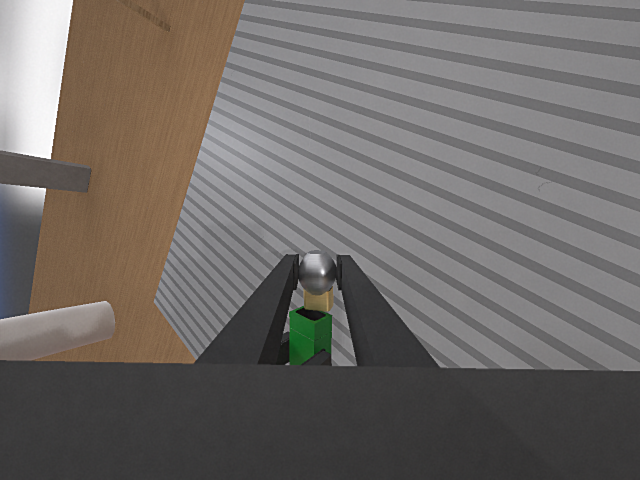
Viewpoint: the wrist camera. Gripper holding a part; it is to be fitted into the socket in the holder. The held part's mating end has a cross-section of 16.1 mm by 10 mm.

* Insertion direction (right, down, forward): [-0.01, 0.98, 0.20]

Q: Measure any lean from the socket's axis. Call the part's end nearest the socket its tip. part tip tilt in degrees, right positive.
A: 3

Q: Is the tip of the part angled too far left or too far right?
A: Too far right
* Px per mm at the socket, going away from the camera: 0.8

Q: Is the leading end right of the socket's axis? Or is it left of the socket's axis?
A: Right
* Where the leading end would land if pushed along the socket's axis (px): (318, 312)
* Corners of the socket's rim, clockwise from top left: (293, 311), (307, 306), (327, 315), (314, 321)

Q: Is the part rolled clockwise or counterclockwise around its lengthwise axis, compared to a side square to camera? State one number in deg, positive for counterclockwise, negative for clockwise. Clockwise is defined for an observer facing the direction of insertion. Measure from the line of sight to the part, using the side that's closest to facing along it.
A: -19
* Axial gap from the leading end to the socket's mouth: 3.1 mm

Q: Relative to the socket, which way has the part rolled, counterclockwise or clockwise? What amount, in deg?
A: Counterclockwise, 26°

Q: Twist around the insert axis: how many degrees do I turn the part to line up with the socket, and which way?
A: 26°, clockwise
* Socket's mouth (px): (310, 313)

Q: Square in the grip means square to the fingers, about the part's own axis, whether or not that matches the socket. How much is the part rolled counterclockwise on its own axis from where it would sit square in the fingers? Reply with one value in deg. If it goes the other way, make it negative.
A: -18
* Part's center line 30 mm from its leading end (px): (316, 257)
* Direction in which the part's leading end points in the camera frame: [0.04, 0.98, 0.18]
